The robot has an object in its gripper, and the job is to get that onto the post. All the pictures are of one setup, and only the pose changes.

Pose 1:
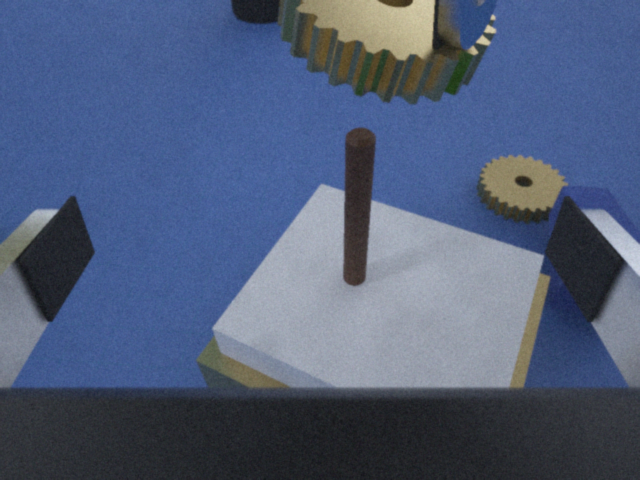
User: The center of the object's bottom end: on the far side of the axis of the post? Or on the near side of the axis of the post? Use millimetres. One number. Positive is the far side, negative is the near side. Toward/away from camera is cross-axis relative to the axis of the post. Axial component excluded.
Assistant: +1.8

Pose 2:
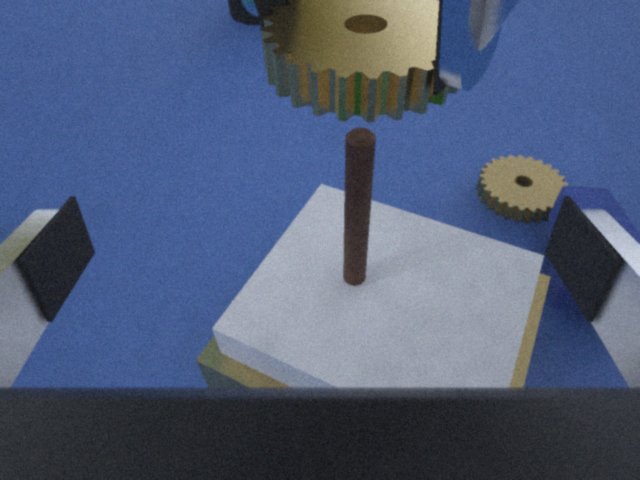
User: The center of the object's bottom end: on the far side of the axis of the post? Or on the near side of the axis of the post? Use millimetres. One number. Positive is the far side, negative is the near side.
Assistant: 0.0

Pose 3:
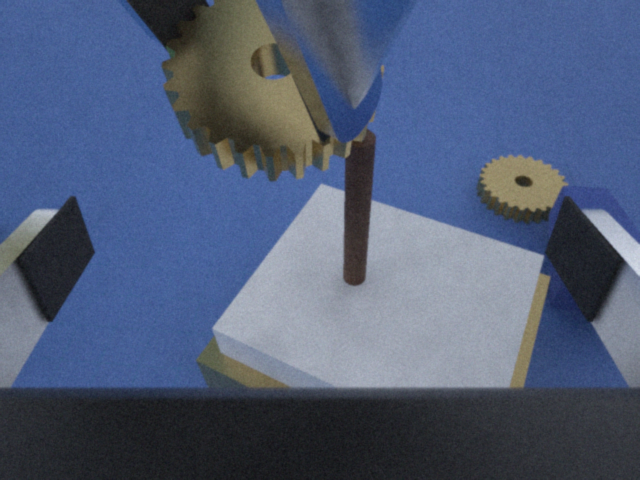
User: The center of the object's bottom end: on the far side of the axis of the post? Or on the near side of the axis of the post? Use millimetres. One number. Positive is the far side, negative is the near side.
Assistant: -7.0

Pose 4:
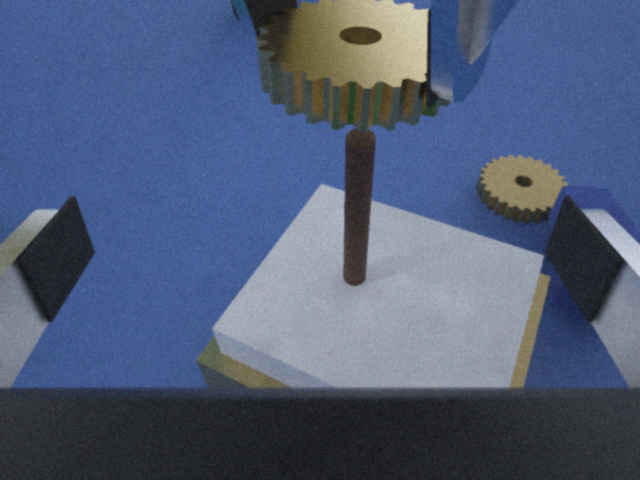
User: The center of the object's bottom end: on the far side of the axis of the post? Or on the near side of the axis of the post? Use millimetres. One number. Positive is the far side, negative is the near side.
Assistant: -0.8

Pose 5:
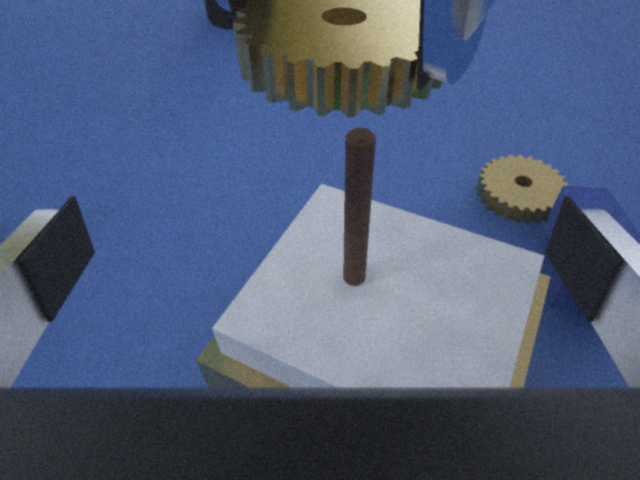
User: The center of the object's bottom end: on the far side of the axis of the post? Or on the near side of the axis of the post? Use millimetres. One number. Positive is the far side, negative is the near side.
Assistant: -4.5

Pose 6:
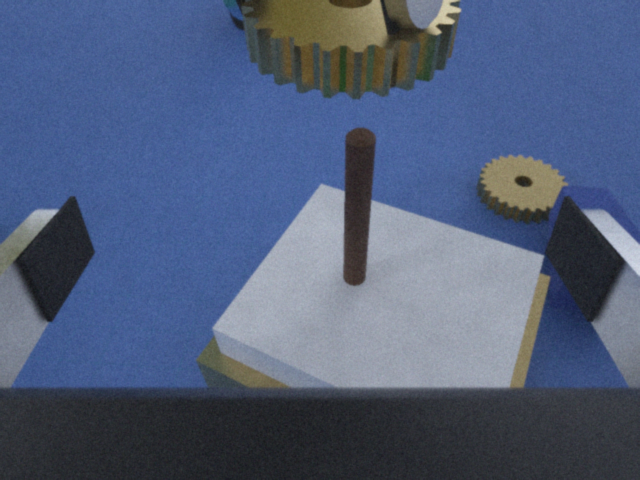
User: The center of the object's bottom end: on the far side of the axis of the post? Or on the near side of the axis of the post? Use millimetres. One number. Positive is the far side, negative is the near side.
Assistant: +0.5

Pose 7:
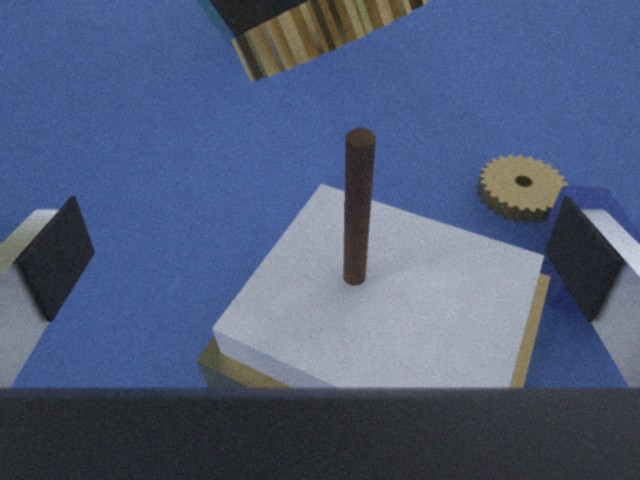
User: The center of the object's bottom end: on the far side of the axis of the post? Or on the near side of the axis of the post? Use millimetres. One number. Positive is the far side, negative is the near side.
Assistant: +4.3

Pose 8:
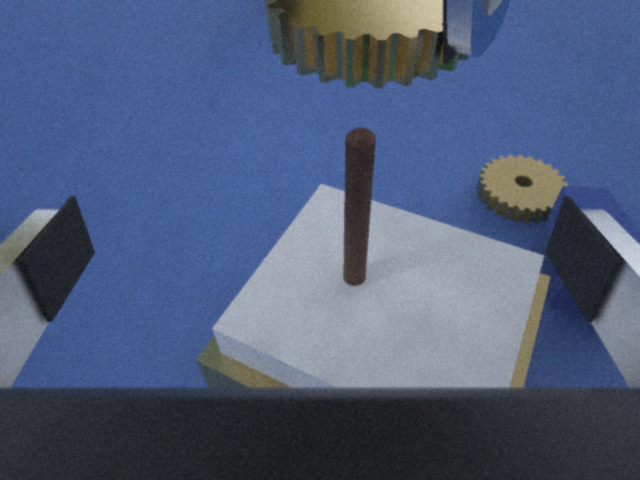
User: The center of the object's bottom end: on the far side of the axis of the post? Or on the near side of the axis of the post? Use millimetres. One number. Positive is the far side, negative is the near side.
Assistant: +2.4
